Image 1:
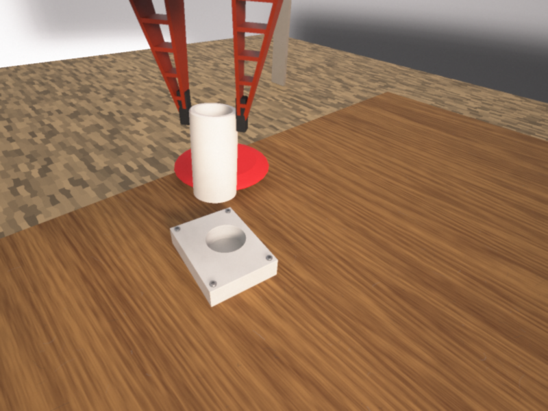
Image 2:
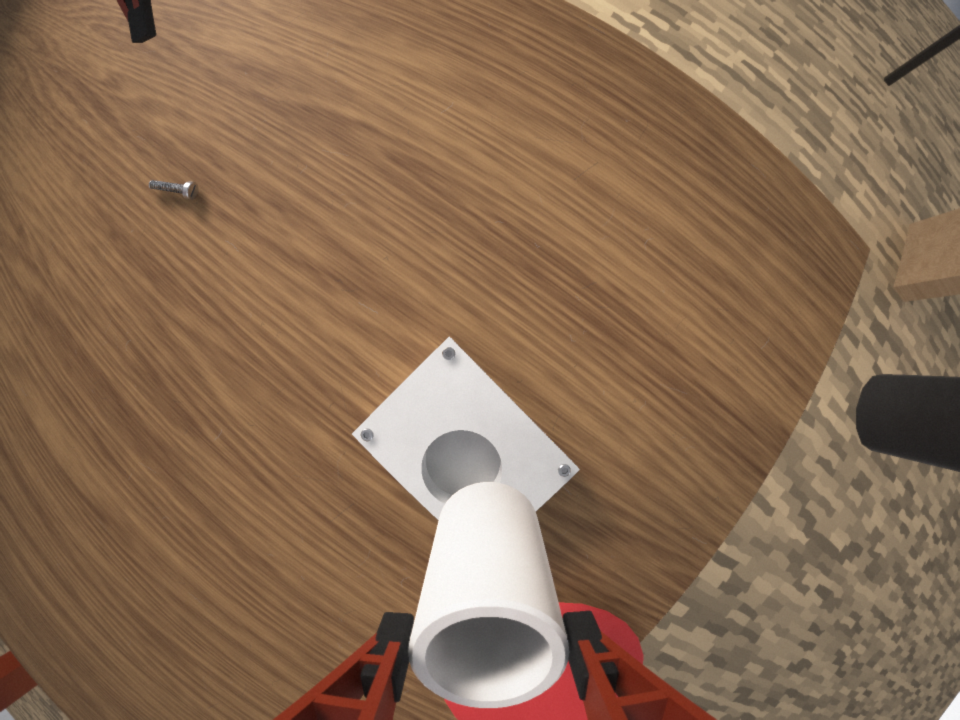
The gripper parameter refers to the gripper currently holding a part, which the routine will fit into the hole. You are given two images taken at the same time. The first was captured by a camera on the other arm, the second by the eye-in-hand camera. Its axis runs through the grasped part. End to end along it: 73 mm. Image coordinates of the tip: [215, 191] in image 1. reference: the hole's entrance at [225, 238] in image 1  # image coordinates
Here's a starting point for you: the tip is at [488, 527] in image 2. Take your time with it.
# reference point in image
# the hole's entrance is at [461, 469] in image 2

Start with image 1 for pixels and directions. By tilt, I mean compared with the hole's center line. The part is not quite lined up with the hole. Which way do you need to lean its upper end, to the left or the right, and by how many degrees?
To the left, 2.5°
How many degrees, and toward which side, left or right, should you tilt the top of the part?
2.5 degrees, left
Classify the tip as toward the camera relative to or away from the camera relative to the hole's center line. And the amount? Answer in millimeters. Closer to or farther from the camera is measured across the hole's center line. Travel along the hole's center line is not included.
Away, 14.9 mm
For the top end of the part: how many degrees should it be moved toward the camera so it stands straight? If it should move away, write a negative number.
+4.3°
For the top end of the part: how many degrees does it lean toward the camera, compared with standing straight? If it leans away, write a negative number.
-4.3°
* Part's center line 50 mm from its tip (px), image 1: [214, 138]
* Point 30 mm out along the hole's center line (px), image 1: [224, 213]
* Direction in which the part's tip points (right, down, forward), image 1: [-0.08, 0.84, 0.54]
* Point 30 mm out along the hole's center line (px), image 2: [458, 488]
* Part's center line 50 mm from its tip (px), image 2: [488, 606]
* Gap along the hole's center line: 43.5 mm
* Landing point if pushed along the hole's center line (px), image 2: [486, 493]
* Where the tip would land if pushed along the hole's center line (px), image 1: [217, 228]
